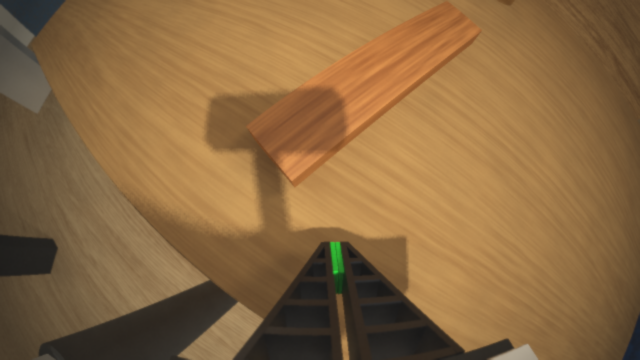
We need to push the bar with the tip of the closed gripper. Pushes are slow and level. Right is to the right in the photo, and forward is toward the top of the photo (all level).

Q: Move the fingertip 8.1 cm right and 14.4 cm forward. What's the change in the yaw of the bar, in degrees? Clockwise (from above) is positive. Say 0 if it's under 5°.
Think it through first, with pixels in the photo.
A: The push goes from (334, 253) to (439, 39).
In the photo, it goes mostly up.
The center of mass is at (391, 66). Projected to the push's height, it's at (394, 61).
The push's line passes right of the center of mass.
Pushing up, right of the center of mass, turns it counterclockwise.
Answer: -8

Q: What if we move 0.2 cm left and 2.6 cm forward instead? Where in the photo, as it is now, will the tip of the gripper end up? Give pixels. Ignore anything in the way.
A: (330, 201)
